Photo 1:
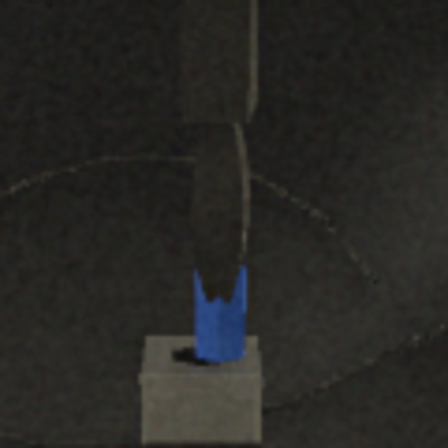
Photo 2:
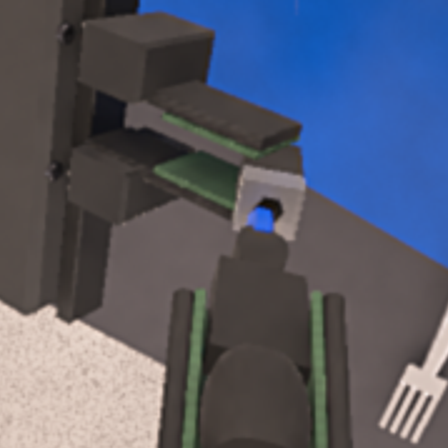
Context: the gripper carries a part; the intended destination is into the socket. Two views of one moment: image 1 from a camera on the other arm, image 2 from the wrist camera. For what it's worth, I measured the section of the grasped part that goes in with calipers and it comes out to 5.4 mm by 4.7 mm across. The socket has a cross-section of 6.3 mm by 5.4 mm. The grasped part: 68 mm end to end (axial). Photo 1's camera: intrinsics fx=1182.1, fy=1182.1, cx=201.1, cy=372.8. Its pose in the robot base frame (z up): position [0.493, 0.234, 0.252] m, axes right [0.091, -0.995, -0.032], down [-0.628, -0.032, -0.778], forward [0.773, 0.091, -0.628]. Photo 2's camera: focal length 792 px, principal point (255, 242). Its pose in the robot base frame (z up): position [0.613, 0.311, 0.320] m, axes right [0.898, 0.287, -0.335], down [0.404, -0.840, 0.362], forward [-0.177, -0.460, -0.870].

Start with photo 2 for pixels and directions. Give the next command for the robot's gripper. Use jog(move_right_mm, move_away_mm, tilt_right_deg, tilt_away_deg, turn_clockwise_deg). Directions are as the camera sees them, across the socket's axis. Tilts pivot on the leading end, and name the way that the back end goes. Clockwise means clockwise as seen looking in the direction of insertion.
jog(1.6, -1.6, 0, 0, -5)
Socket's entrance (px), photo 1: (201, 355)
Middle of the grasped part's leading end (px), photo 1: (220, 353)
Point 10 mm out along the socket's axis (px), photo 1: (201, 256)
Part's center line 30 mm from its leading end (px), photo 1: (222, 37)
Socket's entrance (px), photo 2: (268, 210)
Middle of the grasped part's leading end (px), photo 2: (260, 218)
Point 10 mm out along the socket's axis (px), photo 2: (268, 234)
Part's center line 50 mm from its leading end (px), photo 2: (256, 374)
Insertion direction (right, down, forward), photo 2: [0.02, -0.48, 0.88]
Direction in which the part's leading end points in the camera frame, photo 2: [0.02, -0.48, 0.88]
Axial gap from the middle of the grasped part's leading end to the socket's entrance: 0.5 mm
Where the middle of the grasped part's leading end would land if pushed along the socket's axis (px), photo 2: (260, 217)
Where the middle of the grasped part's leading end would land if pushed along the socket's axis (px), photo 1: (220, 359)
